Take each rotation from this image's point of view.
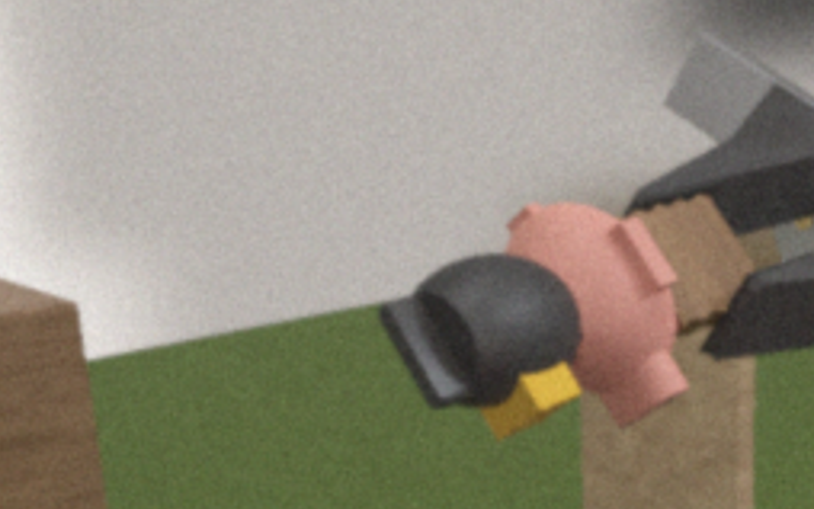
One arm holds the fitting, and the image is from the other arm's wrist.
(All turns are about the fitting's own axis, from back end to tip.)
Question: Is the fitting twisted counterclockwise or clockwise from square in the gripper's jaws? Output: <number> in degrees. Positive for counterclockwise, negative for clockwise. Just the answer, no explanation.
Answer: -21
